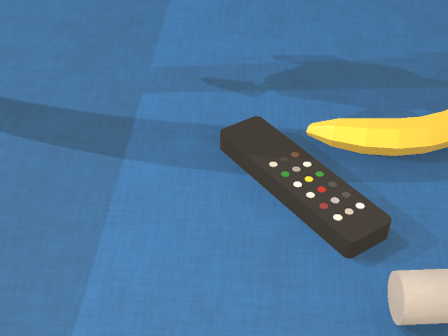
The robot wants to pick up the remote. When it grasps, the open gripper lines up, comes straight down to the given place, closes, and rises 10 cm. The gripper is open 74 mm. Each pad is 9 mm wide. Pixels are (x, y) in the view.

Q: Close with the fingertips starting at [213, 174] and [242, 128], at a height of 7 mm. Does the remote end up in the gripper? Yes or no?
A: No
